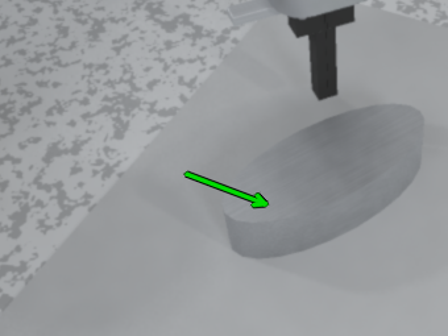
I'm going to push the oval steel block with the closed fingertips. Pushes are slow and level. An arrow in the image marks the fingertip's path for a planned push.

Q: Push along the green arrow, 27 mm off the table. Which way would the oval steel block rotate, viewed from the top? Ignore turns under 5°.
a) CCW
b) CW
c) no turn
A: a
